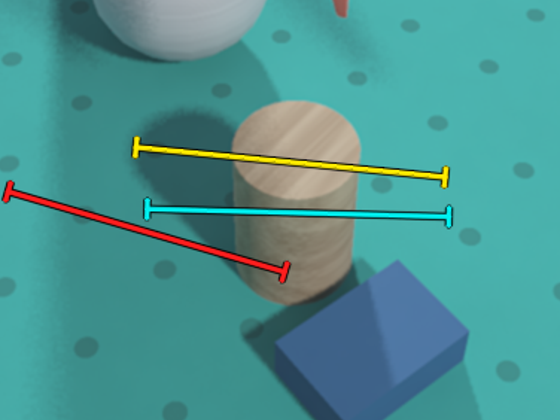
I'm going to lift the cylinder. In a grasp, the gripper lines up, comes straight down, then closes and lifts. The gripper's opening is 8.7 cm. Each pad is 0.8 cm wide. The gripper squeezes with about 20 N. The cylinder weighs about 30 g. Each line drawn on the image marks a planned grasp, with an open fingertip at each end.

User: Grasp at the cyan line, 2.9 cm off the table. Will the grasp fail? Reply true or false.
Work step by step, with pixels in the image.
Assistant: Open fingertips: (147, 208) and (448, 216)
Way in: clear.
The fingers overlap it by 2.3 cm from their tips.
Width at the pads: 3.4 cm
Once gripped, the pads press on it about 5° from head-on.
Weight: about 30 g
Center of mass: (295, 204), 0.5 cm horizontally from the middle of where it's gripped
The pads can hold that.
Answer: false
